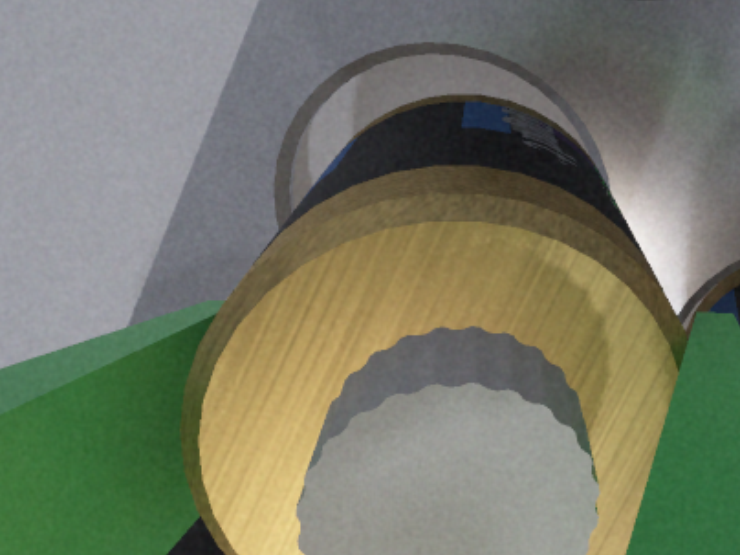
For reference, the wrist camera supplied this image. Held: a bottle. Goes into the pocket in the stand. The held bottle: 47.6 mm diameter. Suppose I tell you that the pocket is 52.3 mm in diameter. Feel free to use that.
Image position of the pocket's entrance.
(445, 211)
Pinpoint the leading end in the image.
(469, 236)
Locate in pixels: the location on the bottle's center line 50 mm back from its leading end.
(462, 360)
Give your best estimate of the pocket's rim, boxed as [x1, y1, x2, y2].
[286, 56, 600, 352]
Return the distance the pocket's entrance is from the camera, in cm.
16.2 cm
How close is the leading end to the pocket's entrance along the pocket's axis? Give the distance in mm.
5.6 mm
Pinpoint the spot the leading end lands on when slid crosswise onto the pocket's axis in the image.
(437, 220)
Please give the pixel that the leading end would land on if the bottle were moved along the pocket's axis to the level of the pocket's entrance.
(477, 227)
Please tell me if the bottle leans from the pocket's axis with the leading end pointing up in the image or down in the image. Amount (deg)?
0 degrees
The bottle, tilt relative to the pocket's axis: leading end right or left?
left
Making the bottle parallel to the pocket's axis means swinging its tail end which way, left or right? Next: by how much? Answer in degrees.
left, 11 degrees
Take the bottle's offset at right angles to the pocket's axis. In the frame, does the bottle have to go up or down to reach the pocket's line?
It has to go up in the frame.
